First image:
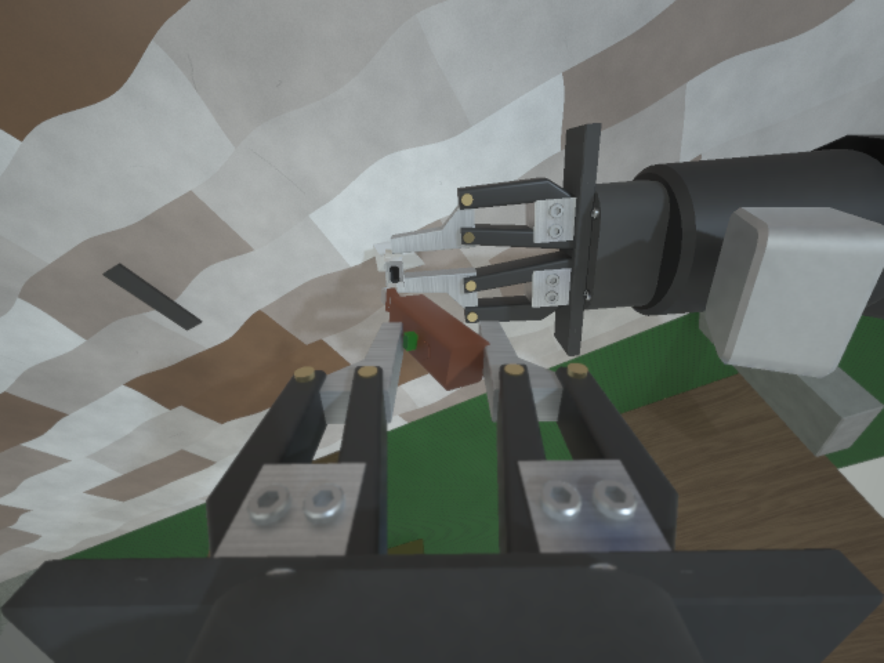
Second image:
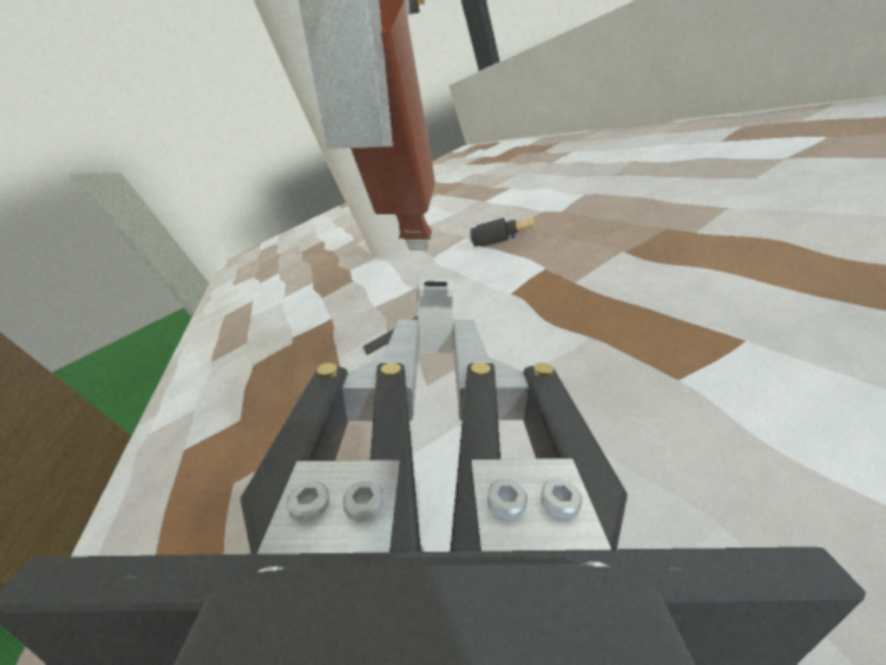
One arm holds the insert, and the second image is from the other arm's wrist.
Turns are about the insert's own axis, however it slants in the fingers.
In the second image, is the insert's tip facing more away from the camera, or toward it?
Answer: Away
